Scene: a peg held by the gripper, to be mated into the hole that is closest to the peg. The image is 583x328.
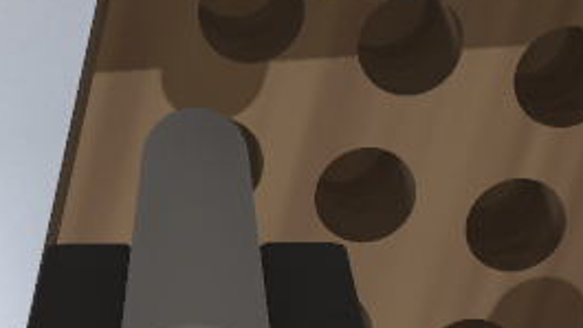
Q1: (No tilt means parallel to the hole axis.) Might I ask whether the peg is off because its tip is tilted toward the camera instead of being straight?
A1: No
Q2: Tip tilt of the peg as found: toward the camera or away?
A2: As found, the tip is tilted 4.7° away from the camera.
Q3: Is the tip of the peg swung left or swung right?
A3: It's swung right.
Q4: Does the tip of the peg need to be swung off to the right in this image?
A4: No.
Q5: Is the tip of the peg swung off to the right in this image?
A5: Yes.
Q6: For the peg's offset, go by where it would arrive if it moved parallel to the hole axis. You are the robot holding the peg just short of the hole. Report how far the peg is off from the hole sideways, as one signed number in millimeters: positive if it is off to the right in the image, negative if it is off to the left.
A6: -2 mm
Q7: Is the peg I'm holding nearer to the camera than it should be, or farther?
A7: It's nearer than it should be.
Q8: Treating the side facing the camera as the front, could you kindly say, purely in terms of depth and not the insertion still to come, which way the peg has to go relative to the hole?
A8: Toward the back
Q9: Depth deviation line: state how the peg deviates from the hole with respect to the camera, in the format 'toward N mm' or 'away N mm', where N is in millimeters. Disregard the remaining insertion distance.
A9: toward 5 mm
